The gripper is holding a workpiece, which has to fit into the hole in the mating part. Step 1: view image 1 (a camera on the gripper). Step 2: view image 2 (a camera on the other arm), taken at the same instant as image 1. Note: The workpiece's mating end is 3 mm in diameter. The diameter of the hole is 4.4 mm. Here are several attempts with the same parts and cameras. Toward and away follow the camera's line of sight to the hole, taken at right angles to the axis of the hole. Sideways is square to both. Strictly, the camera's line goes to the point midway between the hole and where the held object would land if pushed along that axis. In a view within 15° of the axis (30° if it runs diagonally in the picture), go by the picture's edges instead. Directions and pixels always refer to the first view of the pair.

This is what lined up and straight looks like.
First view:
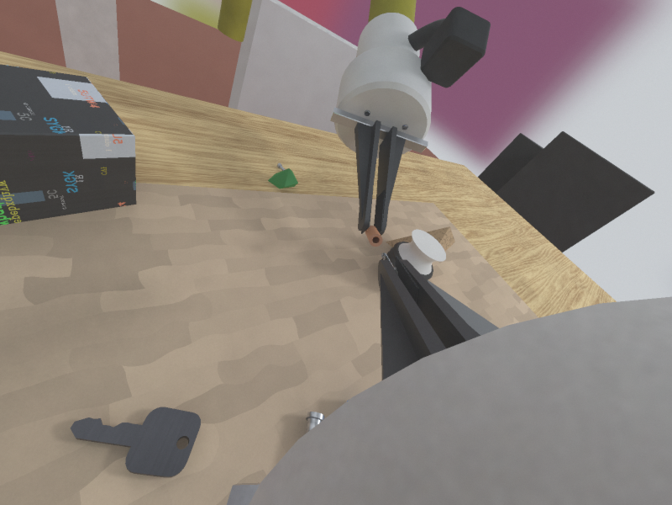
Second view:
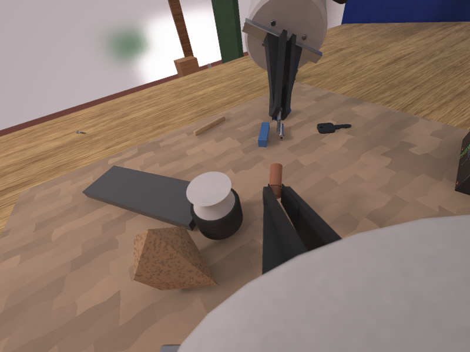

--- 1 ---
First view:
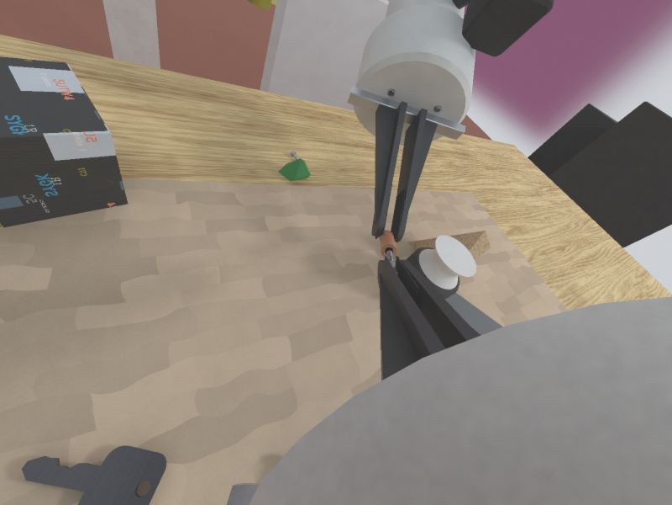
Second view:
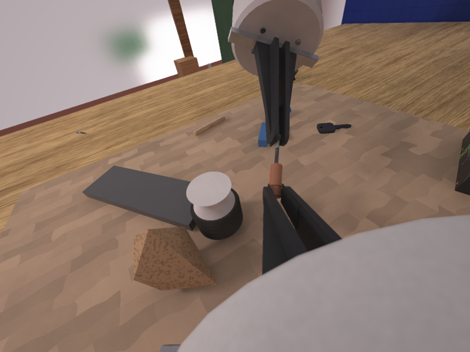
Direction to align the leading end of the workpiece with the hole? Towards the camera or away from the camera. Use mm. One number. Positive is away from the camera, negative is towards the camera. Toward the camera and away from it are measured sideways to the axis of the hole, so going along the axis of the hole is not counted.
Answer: -0.1
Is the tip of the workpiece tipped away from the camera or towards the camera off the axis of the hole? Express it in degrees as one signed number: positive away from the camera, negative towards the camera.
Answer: 0.0
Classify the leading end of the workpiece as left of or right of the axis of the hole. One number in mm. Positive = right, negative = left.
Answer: 0.2
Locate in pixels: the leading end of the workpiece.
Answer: [389, 252]
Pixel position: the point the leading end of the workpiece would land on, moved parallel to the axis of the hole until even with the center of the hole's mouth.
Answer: [389, 251]
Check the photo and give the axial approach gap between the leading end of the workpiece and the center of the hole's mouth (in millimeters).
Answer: 1.8 mm
